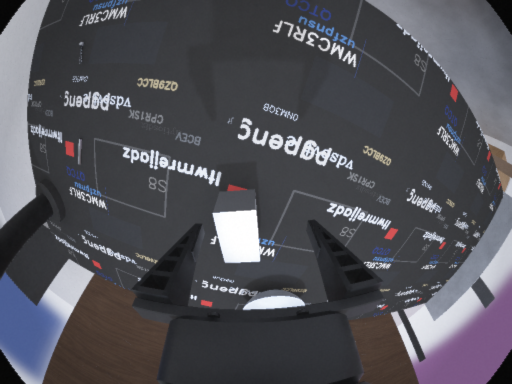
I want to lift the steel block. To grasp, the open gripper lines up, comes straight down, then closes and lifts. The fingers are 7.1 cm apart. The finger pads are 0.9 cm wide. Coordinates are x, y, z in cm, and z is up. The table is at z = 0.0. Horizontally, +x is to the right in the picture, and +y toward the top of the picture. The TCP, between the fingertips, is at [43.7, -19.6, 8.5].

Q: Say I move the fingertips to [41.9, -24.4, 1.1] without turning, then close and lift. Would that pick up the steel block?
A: Yes

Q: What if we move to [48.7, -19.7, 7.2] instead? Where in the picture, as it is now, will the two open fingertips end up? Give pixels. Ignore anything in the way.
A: [274, 218] and [358, 213]

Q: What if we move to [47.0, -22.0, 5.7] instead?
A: [252, 231] and [329, 226]
